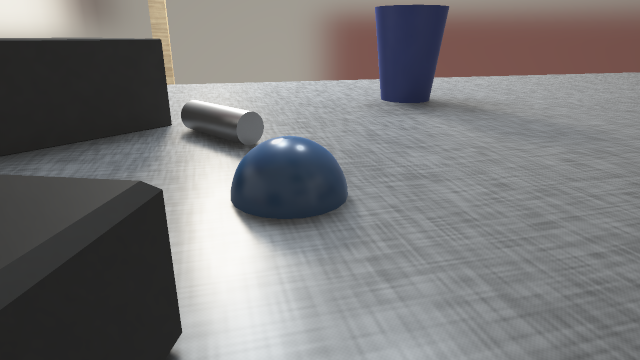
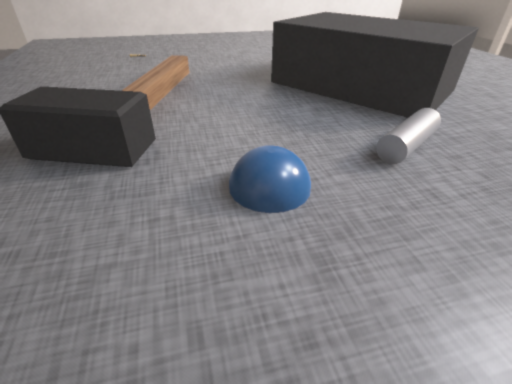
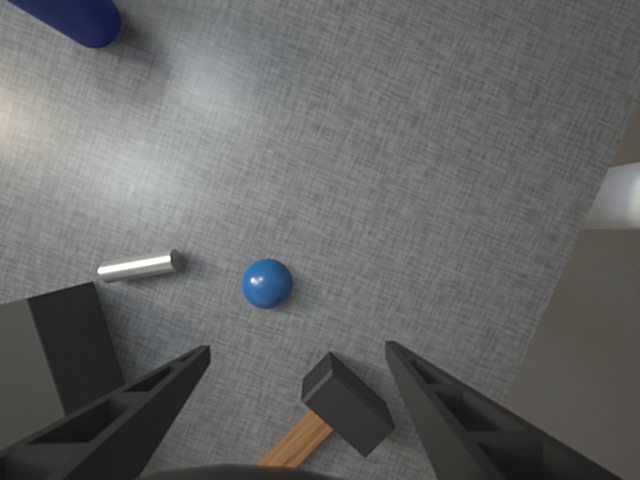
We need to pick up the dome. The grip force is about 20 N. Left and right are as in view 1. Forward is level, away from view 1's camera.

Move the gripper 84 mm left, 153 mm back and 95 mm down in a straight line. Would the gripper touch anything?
No.
